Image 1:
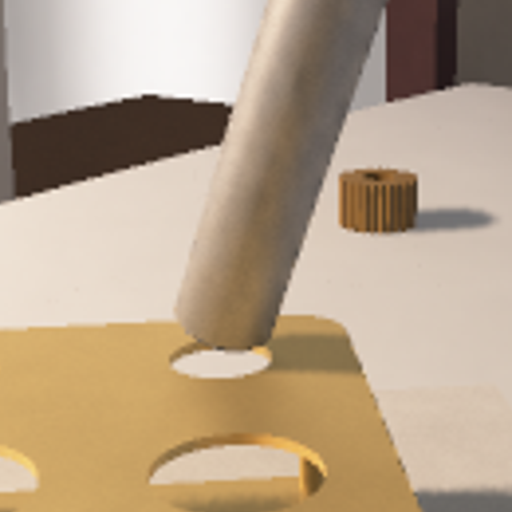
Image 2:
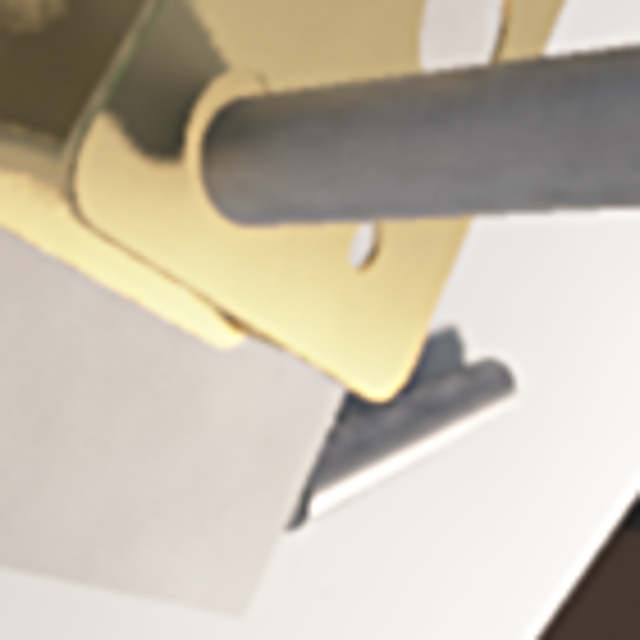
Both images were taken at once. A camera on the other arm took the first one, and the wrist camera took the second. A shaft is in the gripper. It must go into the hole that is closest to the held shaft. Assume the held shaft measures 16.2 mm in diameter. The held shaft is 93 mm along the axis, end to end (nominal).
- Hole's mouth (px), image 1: (220,358)
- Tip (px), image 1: (220,330)
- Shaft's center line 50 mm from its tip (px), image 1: (314,38)
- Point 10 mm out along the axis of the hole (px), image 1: (218,298)
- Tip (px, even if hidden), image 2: (242,162)
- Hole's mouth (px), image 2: (233,132)
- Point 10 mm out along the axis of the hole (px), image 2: (298,150)
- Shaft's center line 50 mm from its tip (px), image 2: (580,131)
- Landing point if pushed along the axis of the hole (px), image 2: (220,156)
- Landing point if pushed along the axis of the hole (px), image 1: (221,350)
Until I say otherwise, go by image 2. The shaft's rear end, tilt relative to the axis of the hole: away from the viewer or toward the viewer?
Toward
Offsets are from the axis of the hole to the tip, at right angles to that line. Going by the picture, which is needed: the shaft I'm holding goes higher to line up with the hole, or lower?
higher
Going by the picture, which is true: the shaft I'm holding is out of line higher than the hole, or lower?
lower
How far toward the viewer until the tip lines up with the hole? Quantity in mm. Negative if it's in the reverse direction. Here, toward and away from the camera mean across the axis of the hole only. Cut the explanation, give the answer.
-1.1
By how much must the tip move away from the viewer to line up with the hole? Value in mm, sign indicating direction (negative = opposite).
1.1
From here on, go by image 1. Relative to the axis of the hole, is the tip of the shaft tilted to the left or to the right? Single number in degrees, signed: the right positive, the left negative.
-17
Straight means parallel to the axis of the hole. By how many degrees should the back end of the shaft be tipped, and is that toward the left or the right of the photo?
17°, toward the left.
